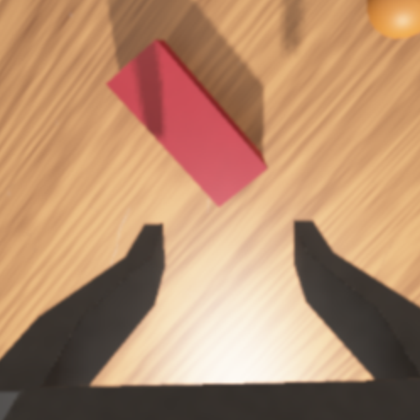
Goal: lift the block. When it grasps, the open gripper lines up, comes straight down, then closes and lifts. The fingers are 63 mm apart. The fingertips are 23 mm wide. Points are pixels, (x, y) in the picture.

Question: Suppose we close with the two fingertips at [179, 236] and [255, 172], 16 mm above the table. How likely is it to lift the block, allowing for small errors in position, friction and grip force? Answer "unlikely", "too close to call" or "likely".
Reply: unlikely
